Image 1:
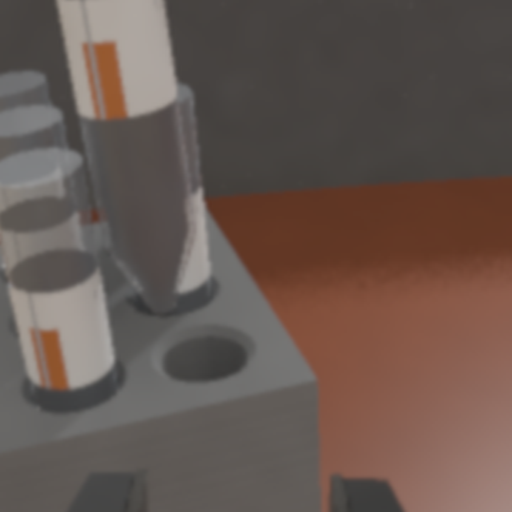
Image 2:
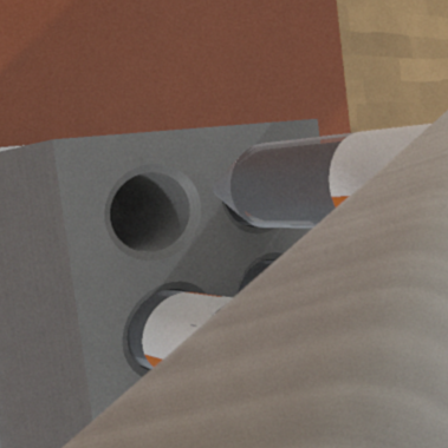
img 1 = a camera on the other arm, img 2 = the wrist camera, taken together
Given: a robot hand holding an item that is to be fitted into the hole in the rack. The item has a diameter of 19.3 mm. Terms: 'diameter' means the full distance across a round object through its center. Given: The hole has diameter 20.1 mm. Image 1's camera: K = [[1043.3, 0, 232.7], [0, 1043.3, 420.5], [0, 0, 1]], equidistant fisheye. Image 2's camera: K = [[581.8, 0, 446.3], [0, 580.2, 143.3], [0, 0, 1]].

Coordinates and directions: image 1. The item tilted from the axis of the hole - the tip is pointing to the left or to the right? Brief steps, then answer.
Tip at (163, 308)
50 mm back along its center line: (125, 88)
If it were straight, that would be at (136, 87)
The difference has a component of 10.9 px to the left
At about 5.19 px/mm, that's 10.9 / 5.19 = 2.1 mm
Its tail end leans asin(2.1 / 50) = 2° that way, so its tip points to the right
Answer: right
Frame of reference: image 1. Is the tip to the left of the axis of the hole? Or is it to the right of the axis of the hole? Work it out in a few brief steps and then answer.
Tip at (163, 308), hole at (203, 352)
Gap along the axis ≈ 16.2 mm
Pushed straight in, it lands at (171, 370)
Its miss has a component of 34.2 px to the left
Scale that way ≈ 4.43 px/mm
Offset = 34.2 / 4.43 = 7.7 mm
Answer: left
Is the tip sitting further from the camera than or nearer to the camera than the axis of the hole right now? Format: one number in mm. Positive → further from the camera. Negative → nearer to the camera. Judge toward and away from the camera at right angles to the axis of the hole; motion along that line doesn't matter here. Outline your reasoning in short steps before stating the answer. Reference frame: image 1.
Image 1: tip at (163, 308), hole at (203, 352)
Image 2: tip at (221, 187), hole at (155, 211)
Let g be the gap along the axis, d the offset away from image 1's camera, and s the offset to the right in image 1
s ≈ -7.7 mm
In image 1 it looks 10.4 mm out along the axis: 0.84 g + 0.54 d + 0.01 s = 10.4
In image 2 it looks -5.5 mm across the axis (down is positive): 1.0 d - 0.02 s = -5.5
Solving: g = 16.1 mm, d = -5.7 mm
Answer: -5.7
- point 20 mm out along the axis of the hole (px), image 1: (195, 275)
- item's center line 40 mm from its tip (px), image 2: (338, 181)
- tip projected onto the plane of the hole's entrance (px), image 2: (186, 189)
